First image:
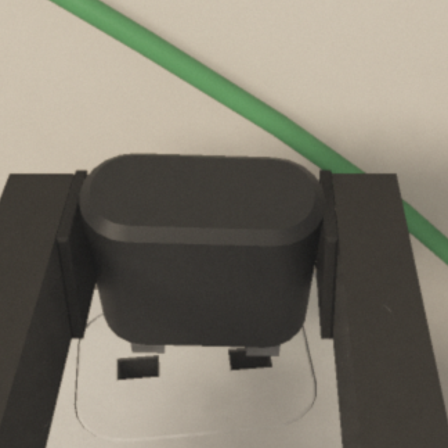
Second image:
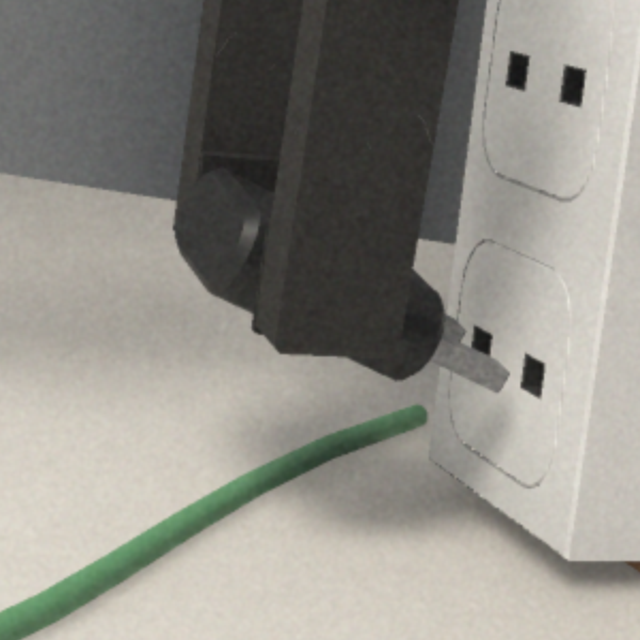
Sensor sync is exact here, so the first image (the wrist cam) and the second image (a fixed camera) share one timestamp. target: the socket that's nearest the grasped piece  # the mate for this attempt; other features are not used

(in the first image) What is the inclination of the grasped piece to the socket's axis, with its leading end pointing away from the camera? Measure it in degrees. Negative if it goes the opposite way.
21
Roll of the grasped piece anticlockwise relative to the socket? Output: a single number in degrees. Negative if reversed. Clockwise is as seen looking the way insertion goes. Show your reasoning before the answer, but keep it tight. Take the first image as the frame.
Across its leading end, its midline runs from (133, 344) to (278, 347)
Matched to the socket, that would run from (132, 352) to (278, 340)
So it's rolled about 7° clockwise
=> -7
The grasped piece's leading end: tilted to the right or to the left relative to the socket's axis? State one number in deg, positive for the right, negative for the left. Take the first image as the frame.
0
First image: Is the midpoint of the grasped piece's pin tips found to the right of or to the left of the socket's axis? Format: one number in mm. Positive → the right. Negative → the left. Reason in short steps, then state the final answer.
Leading end at (206, 346), socket at (194, 362)
Gap along the axis ≈ 4.3 mm
Pushed straight in, it lands at (206, 362)
Its miss has a component of 12.5 px to the right
Scale that way ≈ 5.1 px/mm
Offset = 12.5 / 5.1 = 2.5 mm
=> 2.5
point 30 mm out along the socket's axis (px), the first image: (187, 241)
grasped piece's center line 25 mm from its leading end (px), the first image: (204, 283)
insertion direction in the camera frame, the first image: [0.00, 0.81, 0.58]
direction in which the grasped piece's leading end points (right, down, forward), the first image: [-0.04, 0.55, 0.83]
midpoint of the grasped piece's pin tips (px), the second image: (477, 355)
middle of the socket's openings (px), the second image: (506, 360)
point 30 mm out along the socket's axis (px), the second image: (339, 353)
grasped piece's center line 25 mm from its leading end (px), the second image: (354, 296)
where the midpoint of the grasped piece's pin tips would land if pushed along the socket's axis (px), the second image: (500, 356)
